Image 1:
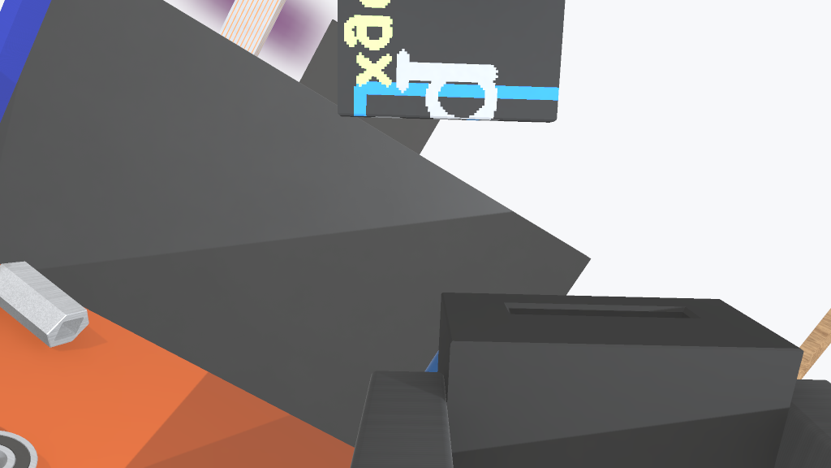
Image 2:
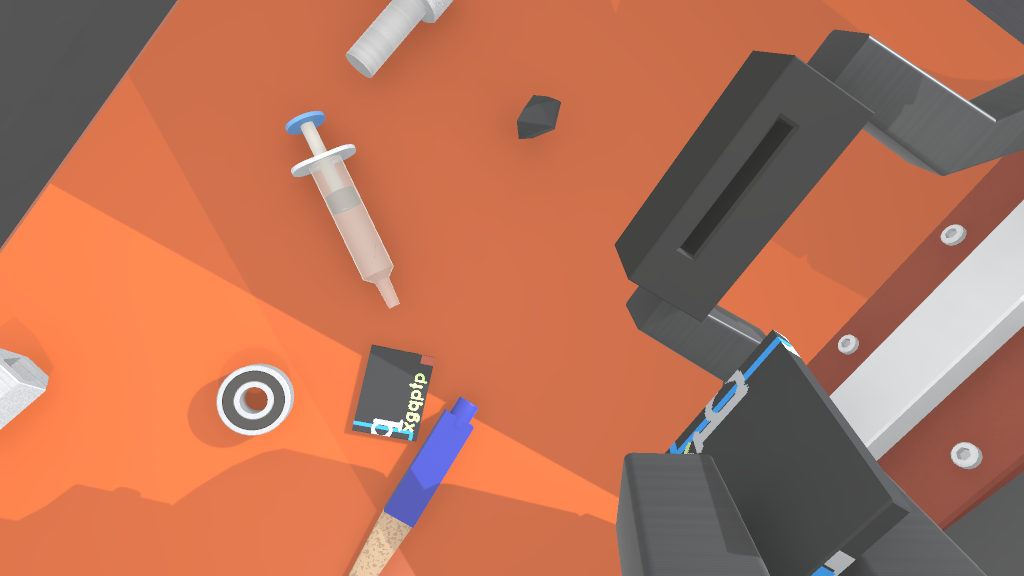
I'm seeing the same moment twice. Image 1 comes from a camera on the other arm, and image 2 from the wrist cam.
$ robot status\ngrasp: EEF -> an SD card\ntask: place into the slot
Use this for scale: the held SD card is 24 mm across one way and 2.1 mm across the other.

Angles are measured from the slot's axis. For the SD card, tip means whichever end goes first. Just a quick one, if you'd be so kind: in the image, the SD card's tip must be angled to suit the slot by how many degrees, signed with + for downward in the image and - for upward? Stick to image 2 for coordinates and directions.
-2.6°
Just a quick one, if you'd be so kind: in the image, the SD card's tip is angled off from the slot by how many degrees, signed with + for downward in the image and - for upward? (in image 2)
+2.6°
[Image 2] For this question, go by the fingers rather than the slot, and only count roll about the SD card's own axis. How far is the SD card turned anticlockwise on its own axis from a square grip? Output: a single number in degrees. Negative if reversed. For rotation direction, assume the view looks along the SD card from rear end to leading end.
-28.6
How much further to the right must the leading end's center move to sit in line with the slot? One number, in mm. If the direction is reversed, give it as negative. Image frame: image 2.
7
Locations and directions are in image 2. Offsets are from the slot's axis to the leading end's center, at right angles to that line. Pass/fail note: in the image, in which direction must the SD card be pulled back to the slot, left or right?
Right
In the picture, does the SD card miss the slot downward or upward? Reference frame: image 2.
It misses downward in the picture.
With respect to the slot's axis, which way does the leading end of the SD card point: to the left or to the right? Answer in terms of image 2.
right
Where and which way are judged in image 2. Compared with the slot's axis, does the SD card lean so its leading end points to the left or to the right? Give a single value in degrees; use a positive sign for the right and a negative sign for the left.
4.7
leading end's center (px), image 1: (447, 119)
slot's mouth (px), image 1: (600, 310)
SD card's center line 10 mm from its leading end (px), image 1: (450, 24)
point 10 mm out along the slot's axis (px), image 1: (609, 239)
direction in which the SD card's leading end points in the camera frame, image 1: [-0.03, 0.99, 0.16]
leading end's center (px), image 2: (720, 399)
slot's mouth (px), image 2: (735, 191)
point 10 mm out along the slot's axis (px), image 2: (757, 208)
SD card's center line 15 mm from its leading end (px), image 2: (749, 469)
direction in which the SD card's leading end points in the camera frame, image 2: [0.11, -0.36, 0.93]
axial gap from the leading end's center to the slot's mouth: 25 mm
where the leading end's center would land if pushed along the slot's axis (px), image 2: (678, 317)
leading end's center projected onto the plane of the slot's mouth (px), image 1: (437, 325)
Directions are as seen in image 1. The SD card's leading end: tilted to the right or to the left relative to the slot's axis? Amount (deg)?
1.6 degrees right
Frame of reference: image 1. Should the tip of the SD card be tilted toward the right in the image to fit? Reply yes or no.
no
